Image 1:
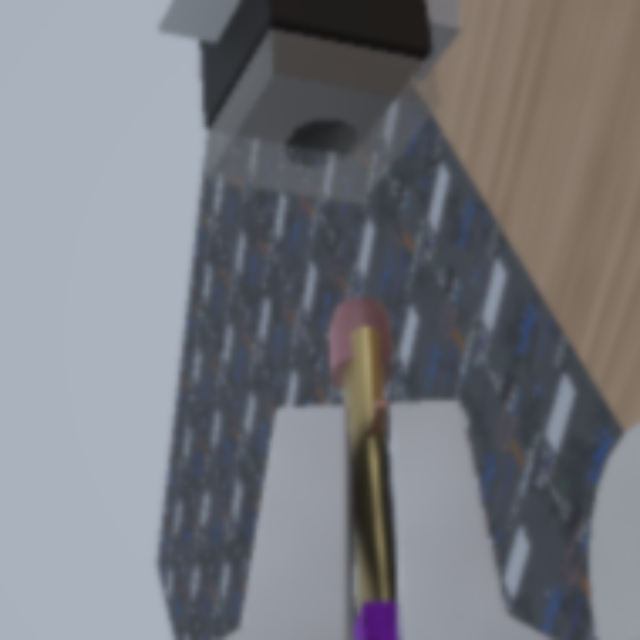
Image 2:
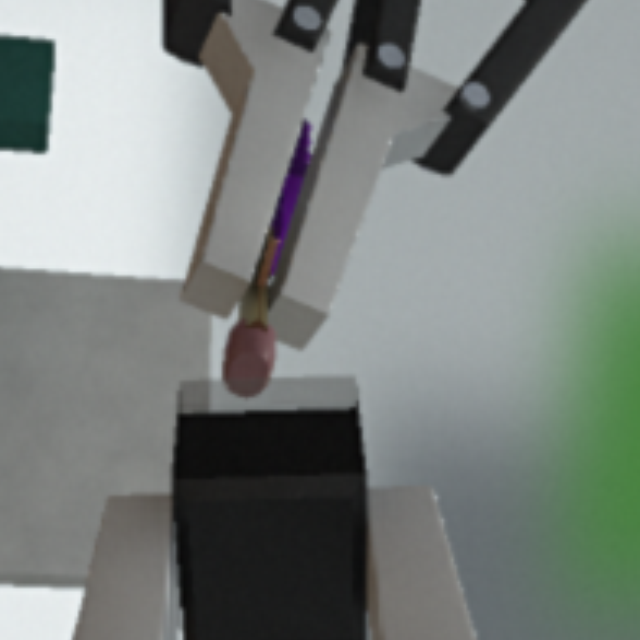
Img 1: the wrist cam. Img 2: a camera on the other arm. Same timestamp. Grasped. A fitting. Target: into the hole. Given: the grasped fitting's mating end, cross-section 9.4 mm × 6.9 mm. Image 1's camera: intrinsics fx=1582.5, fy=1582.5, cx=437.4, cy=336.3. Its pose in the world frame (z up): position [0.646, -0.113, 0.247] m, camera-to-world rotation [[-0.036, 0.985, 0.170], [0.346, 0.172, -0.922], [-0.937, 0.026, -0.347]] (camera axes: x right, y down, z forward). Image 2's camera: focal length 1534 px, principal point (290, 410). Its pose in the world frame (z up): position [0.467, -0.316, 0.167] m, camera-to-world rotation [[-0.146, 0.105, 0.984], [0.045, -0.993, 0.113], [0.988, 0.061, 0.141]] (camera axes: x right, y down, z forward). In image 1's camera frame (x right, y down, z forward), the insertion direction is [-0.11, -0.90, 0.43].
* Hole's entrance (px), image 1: (320, 143)
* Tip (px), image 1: (358, 312)
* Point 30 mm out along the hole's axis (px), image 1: (340, 364)
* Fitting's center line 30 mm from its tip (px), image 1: (375, 553)
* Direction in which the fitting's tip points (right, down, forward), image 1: [-0.09, -0.88, 0.47]
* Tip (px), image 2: (247, 375)
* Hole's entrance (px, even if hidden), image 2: (270, 462)
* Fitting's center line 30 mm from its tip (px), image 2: (255, 277)
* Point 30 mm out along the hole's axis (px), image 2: (268, 350)
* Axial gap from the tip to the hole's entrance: 23.0 mm
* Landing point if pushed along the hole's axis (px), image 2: (246, 463)
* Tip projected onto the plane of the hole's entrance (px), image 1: (342, 147)
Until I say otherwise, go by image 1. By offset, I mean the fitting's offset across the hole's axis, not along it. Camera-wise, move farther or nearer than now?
Nearer
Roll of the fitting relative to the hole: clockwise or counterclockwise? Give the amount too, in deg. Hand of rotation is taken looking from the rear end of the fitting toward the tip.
Counterclockwise, 17°
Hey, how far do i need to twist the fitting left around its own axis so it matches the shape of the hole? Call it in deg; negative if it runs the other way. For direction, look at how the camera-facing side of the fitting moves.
-17
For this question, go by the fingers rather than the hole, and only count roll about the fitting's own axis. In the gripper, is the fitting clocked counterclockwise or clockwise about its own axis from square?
Clockwise
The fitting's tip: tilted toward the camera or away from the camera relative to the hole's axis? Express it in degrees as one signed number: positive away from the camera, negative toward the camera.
2
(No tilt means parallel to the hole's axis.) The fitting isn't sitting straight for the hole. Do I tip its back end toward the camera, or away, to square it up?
Away
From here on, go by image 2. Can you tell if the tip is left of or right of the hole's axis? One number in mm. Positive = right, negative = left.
-3.0
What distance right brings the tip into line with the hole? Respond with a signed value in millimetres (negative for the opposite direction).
3.0
